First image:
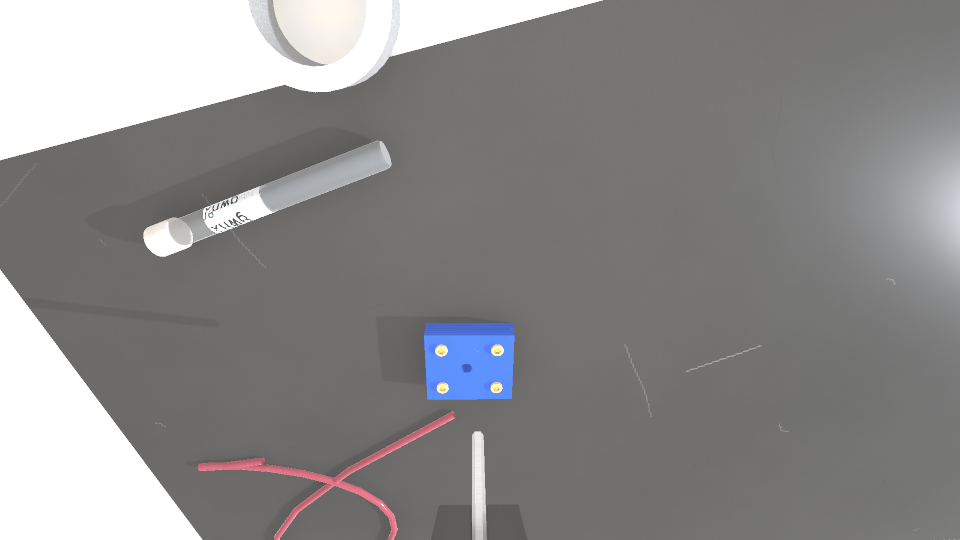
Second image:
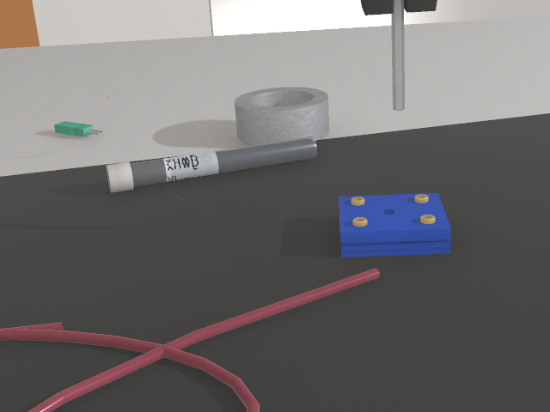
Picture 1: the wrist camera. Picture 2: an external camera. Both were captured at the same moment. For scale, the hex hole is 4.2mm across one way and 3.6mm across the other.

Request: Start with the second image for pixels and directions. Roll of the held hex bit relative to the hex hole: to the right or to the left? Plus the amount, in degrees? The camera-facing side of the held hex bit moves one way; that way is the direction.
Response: Unclear from this view: probably between 15° left and 15° right. A closer look or another angle would help.
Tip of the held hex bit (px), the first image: [477, 434]
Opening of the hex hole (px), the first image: [466, 368]
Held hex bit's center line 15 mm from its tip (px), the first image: [478, 481]
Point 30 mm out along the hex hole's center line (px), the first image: [465, 436]
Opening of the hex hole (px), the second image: [388, 211]
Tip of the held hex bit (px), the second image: [398, 109]
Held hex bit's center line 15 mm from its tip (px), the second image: [398, 54]
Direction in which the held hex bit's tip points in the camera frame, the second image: [0.07, 0.92, 0.38]
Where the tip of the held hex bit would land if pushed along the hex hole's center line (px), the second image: [399, 211]
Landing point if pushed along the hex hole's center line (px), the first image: [476, 367]
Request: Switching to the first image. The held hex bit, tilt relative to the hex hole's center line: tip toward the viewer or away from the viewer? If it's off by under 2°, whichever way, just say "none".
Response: none
